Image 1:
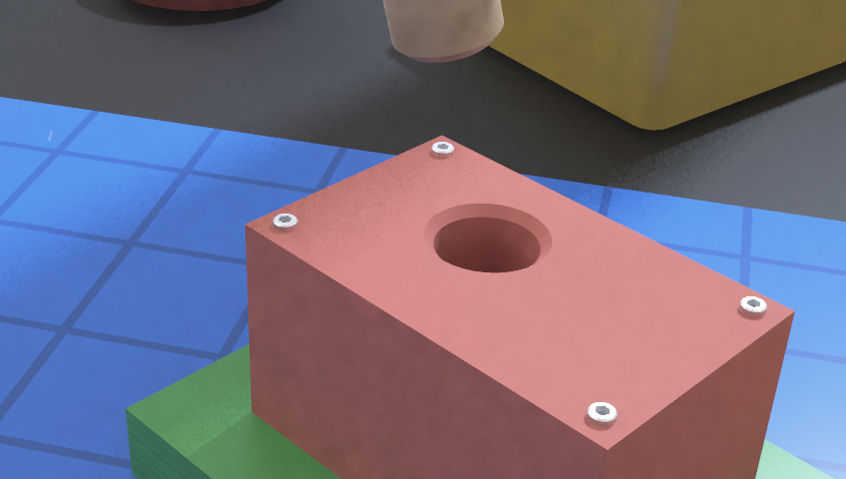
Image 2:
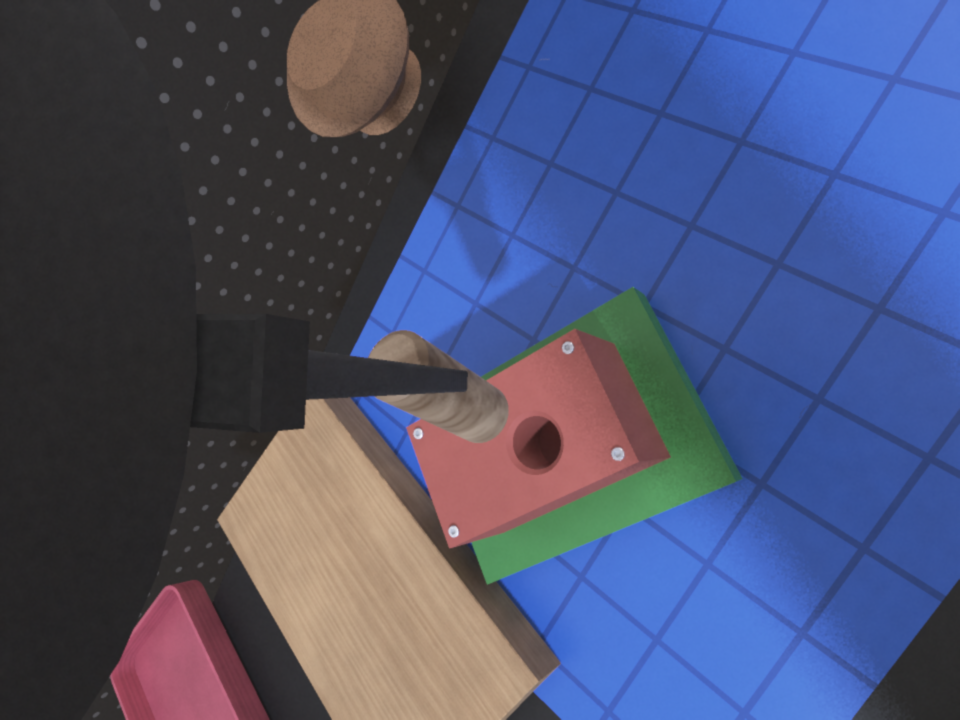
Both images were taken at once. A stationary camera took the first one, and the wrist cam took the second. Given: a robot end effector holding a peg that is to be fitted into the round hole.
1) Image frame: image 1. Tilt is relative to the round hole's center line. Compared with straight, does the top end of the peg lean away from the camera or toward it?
toward
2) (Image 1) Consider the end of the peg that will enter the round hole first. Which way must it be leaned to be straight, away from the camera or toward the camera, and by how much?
Toward the camera, 1.7°
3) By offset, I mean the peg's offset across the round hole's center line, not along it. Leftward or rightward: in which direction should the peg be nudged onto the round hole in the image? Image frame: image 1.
Rightward
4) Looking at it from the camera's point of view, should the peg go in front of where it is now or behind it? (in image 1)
behind
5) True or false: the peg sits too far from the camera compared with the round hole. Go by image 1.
False
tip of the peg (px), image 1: x=449, y=40
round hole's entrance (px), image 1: x=487, y=236
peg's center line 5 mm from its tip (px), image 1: x=444, y=14
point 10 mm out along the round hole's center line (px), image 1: x=491, y=192
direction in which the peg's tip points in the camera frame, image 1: [0.19, 0.82, 0.55]
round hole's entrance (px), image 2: x=534, y=442
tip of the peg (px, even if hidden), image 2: x=483, y=415
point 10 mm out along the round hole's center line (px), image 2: x=522, y=443
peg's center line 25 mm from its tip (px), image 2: x=447, y=394
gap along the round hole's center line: 42 mm
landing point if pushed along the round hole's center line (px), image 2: x=537, y=417
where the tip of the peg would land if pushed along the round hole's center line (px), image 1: x=438, y=240
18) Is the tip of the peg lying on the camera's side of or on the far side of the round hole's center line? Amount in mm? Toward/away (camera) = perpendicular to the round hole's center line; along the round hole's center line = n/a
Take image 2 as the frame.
camera's side, 1 mm
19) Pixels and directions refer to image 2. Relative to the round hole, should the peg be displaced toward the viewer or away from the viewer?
Away from the viewer
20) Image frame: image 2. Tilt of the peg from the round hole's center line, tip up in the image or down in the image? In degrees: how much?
down, 12.7 degrees
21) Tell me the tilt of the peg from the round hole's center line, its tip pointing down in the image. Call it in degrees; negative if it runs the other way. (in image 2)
12.7
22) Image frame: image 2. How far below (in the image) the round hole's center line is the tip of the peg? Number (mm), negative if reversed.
-10
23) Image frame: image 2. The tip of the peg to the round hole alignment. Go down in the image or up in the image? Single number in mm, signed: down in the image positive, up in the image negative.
10
